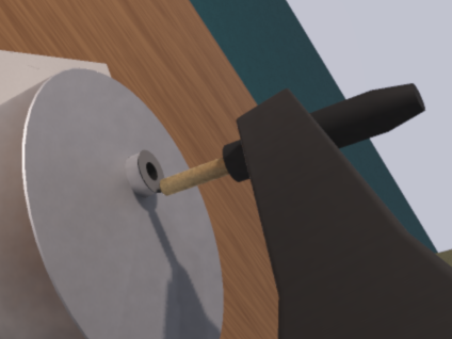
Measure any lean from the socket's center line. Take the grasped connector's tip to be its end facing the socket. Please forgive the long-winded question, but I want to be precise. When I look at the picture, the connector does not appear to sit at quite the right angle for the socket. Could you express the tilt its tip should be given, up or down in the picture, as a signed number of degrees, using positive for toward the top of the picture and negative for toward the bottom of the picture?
-2°

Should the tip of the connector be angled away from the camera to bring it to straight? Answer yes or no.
no

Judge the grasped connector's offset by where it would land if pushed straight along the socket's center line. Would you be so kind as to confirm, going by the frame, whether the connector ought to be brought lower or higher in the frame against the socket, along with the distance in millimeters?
Higher, 4.5 mm

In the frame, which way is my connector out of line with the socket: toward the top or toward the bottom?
bottom

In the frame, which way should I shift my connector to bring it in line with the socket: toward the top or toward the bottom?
top

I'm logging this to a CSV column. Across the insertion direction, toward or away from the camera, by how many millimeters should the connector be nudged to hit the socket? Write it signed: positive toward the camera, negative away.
-0.8
